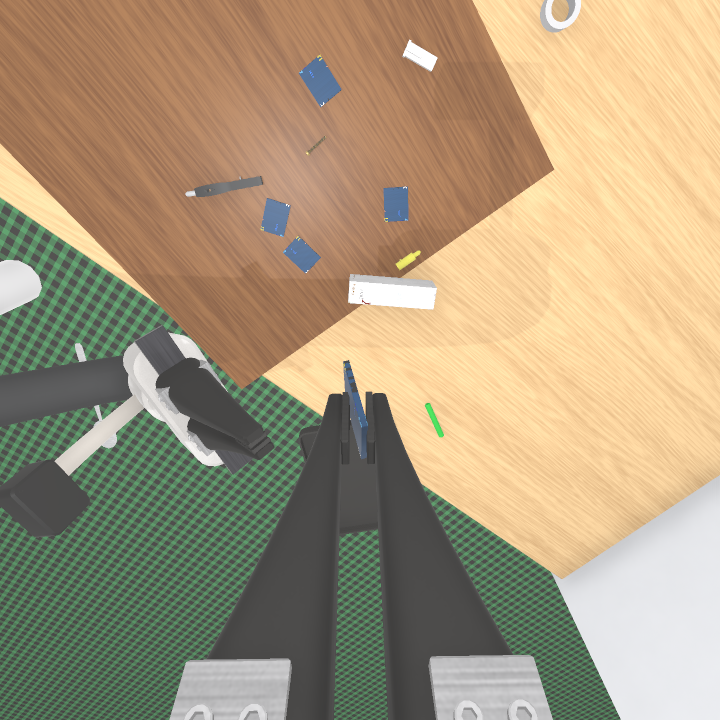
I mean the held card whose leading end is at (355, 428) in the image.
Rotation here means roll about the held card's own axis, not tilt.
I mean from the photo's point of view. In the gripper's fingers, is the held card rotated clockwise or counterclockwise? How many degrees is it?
counterclockwise, 14°
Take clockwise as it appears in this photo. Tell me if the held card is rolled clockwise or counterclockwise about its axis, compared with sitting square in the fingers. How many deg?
counterclockwise, 14°
